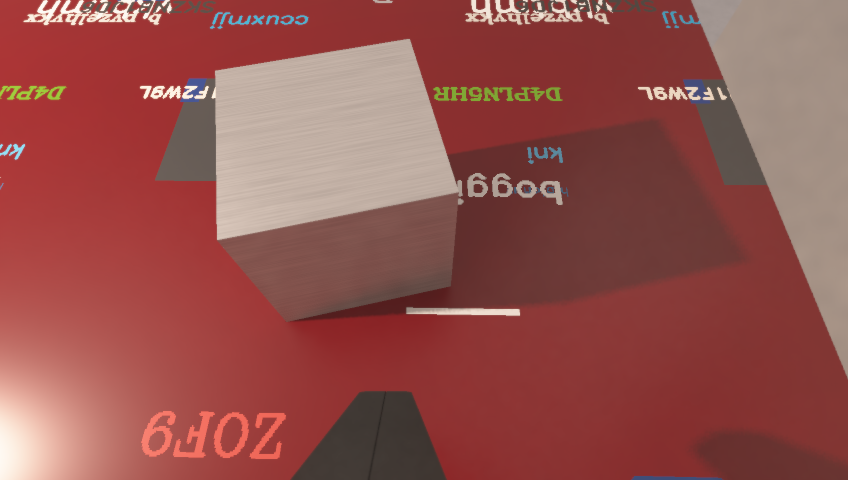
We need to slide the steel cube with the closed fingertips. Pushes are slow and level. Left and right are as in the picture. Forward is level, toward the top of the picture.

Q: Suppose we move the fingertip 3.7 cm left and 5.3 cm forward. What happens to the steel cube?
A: It slides, and turns clockwise by about 15° (seen from above).

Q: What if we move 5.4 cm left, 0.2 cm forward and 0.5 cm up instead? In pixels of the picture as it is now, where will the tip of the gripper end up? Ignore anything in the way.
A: (127, 388)

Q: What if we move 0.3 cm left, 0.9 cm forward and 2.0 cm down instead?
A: (384, 378)
